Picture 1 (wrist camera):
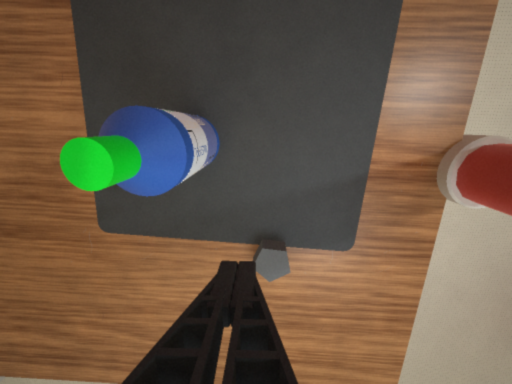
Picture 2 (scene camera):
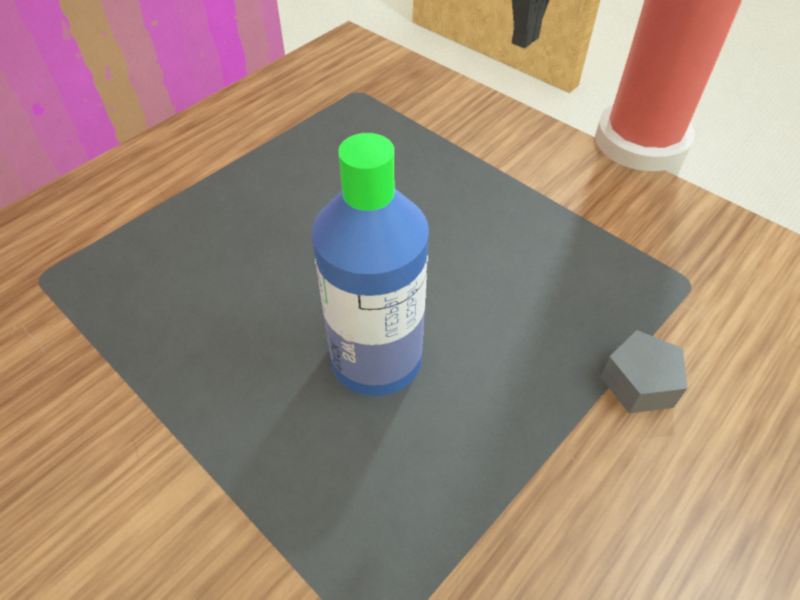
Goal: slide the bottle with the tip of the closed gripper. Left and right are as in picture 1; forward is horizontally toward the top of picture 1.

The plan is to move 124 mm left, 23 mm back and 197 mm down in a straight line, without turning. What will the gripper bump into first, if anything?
The bottle
